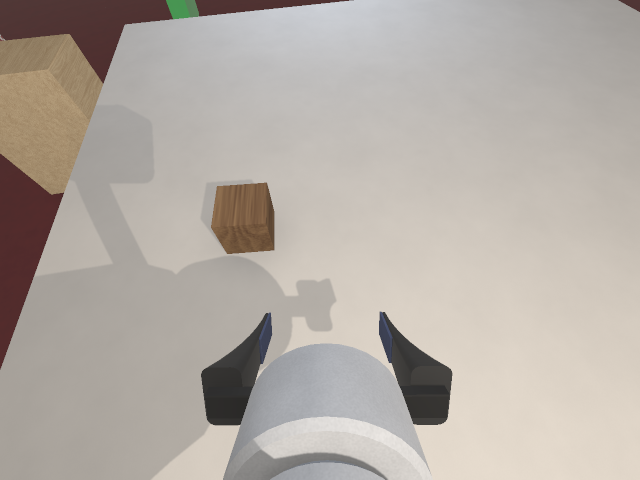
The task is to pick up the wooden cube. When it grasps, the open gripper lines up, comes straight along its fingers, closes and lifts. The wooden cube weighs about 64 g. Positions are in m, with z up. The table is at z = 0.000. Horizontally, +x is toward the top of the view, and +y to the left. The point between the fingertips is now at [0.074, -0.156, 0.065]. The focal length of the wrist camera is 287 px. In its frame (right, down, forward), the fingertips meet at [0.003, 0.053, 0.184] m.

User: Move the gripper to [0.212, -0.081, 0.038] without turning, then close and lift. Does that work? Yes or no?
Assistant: Yes

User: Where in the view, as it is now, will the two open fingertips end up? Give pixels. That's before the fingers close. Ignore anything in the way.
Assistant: [212, 189] and [283, 188]

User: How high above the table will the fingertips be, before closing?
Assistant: 0.038 m

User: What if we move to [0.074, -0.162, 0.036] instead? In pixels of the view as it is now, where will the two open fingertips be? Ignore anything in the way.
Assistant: [286, 334] and [381, 333]

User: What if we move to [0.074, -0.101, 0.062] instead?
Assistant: [189, 325] and [294, 324]
